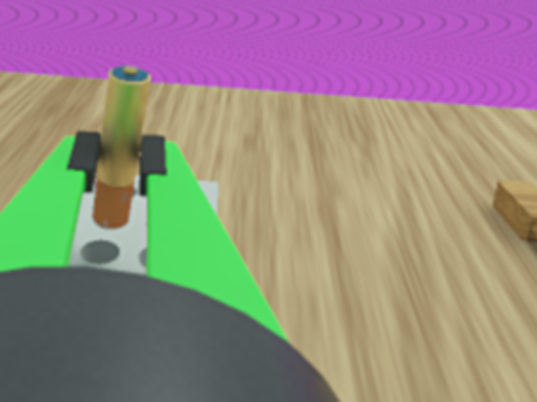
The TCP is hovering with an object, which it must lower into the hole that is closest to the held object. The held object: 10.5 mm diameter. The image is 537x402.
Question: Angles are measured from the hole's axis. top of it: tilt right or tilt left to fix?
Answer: left

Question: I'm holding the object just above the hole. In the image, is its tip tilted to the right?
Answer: No

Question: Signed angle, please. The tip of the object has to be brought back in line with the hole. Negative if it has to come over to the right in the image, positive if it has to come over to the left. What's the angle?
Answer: -7°

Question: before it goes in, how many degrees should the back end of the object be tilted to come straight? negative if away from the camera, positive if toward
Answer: -5°

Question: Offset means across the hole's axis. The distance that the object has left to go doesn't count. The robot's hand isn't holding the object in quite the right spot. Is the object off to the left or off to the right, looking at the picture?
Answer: It's off to the right.

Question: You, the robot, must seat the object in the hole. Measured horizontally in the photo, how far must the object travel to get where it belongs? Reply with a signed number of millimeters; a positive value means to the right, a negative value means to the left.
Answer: -3.0 mm
